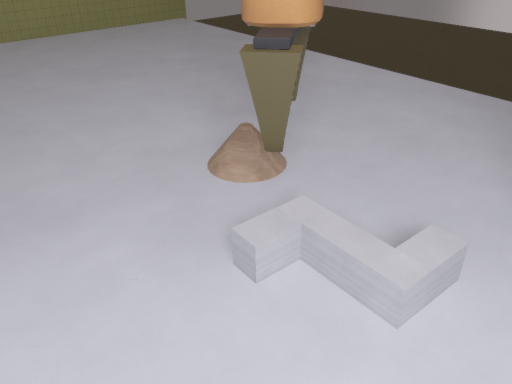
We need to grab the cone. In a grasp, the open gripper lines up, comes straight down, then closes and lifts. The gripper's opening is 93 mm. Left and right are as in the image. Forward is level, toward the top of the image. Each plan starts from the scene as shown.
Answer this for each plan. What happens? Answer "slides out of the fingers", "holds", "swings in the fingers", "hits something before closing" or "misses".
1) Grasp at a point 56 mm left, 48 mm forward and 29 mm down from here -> misses
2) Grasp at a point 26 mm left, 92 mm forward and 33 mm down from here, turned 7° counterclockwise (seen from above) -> hits something before closing
